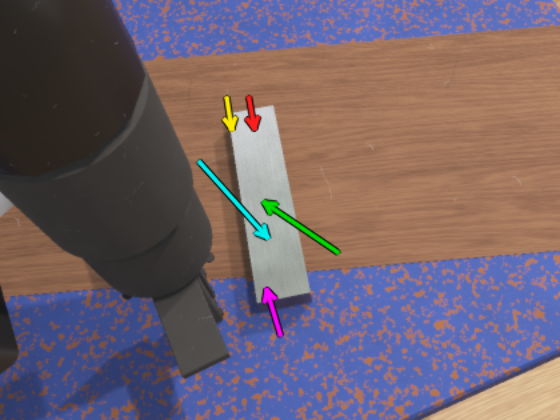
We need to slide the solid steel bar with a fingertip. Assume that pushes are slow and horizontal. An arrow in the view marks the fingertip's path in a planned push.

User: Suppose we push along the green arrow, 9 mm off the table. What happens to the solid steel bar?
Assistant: It slides, and turns clockwise by about 15° (seen from above).
